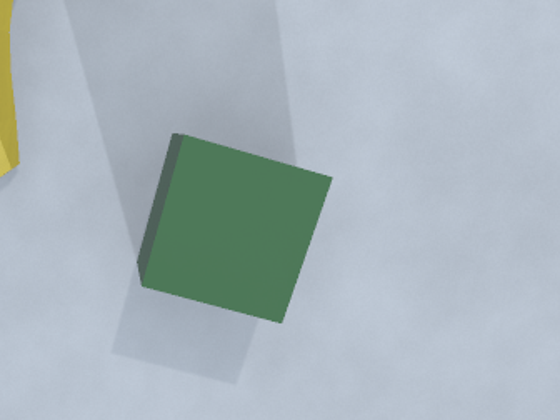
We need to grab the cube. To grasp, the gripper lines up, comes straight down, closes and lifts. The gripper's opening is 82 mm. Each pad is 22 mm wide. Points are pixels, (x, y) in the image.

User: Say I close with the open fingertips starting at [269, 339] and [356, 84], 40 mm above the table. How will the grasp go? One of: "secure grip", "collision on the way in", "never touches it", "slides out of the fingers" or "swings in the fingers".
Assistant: secure grip
